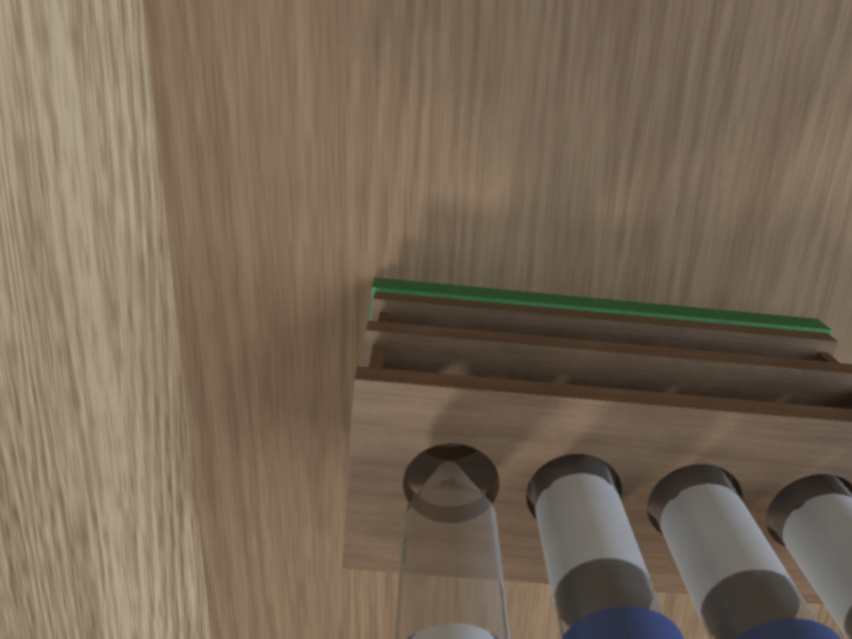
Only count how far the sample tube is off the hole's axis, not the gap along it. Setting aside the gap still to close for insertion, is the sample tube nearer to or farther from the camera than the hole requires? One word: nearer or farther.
nearer
